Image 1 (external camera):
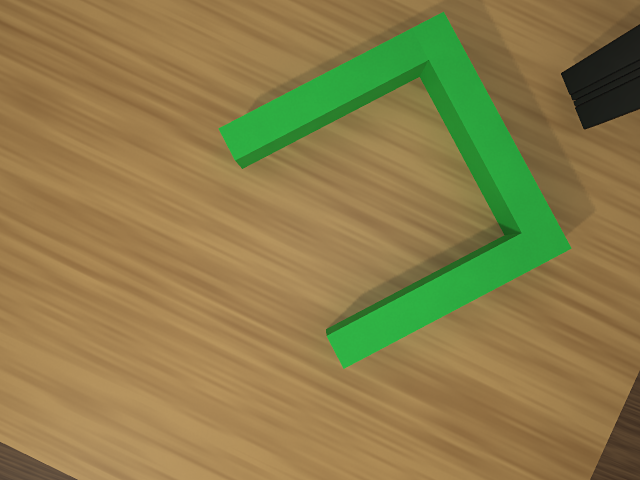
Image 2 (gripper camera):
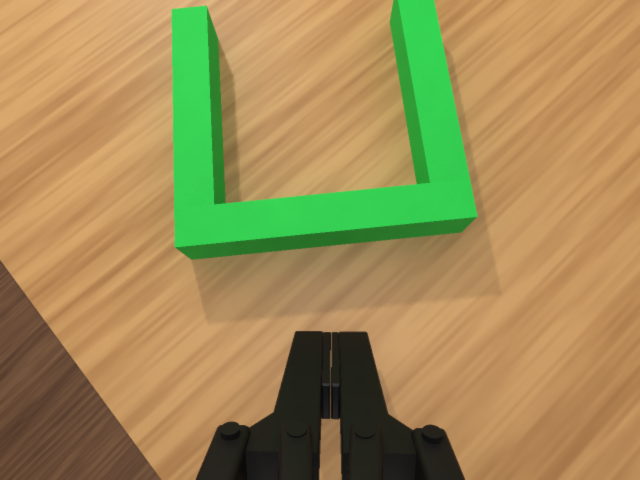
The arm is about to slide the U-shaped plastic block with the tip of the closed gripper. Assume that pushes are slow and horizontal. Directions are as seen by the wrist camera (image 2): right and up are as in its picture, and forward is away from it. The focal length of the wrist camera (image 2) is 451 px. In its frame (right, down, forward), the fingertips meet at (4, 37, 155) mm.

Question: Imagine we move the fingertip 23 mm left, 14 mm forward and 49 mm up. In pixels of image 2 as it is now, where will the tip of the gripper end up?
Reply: (268, 208)

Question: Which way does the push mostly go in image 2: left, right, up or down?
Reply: up

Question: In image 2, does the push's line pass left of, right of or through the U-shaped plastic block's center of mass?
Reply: Left of it

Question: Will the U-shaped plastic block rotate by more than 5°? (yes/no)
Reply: yes

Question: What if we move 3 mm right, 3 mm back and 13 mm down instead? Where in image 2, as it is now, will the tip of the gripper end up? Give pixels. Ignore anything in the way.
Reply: (340, 388)

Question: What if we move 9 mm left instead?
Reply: (305, 346)
